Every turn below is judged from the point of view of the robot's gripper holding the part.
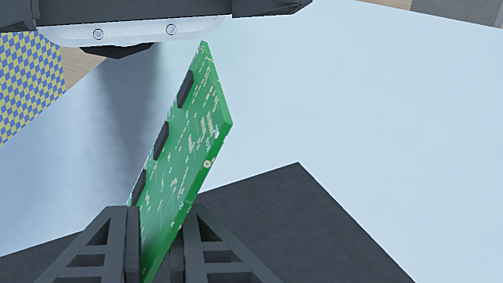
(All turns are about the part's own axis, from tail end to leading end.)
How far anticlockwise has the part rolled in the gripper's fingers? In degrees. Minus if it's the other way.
-26
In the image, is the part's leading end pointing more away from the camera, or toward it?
away
